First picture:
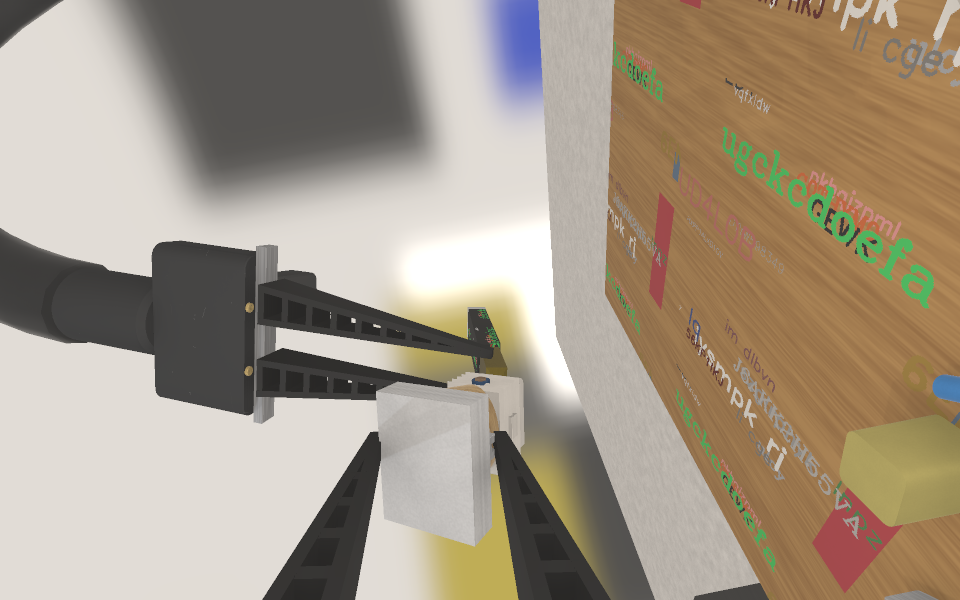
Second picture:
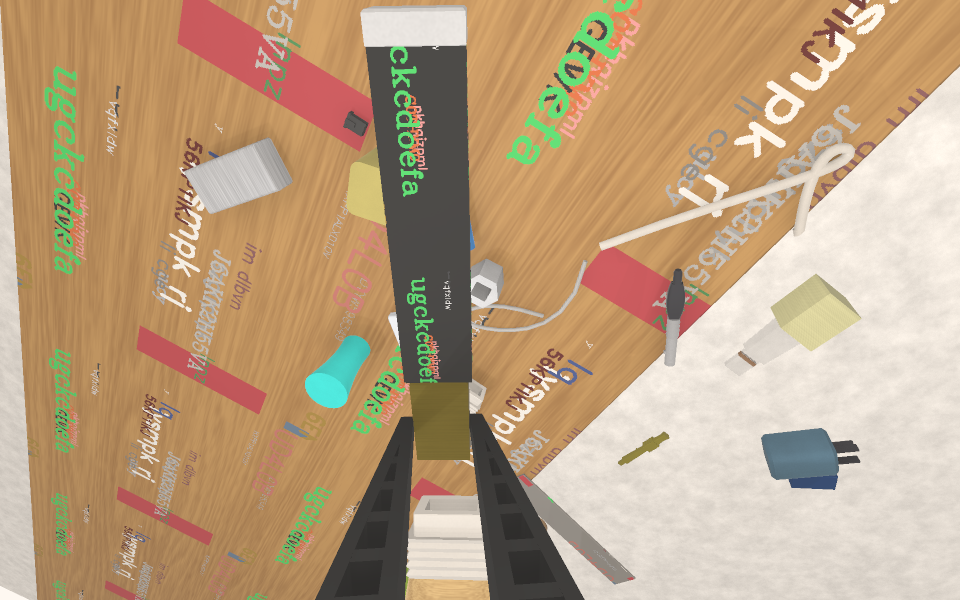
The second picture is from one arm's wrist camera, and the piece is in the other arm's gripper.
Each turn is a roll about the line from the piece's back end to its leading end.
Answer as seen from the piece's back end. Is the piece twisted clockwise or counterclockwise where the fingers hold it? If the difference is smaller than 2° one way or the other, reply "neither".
counterclockwise
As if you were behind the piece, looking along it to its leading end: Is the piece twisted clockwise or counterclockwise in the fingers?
counterclockwise
